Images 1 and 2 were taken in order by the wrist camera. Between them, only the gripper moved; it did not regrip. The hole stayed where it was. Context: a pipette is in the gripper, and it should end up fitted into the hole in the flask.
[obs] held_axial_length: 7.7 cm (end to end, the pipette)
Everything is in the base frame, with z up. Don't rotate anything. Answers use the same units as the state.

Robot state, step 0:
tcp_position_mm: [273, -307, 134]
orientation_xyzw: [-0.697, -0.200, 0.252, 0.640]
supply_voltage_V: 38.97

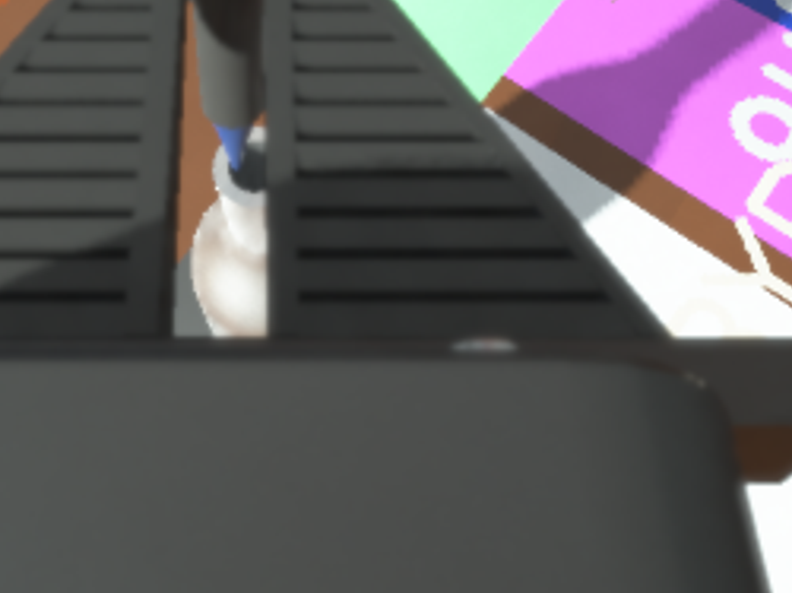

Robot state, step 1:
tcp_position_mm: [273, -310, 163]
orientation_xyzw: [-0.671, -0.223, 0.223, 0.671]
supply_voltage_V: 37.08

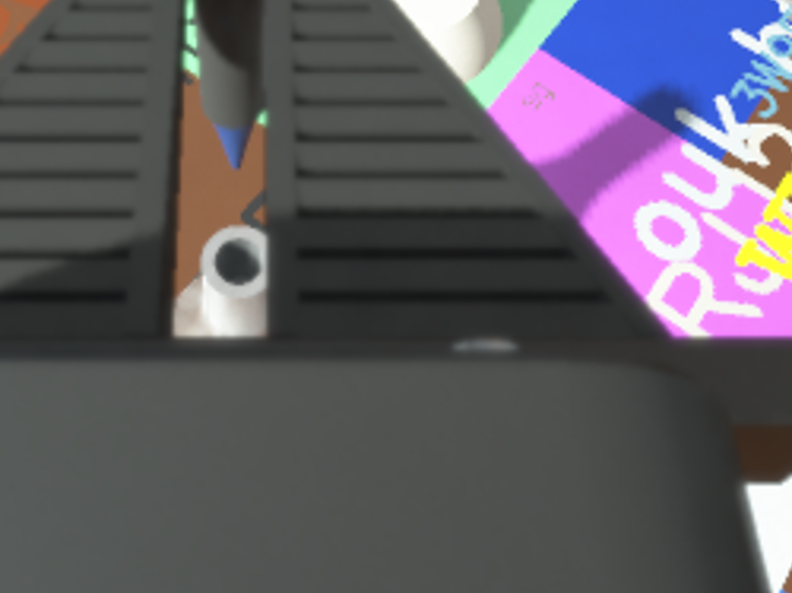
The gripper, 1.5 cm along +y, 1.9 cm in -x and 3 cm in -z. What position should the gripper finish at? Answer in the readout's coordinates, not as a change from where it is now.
[254, -295, 133]
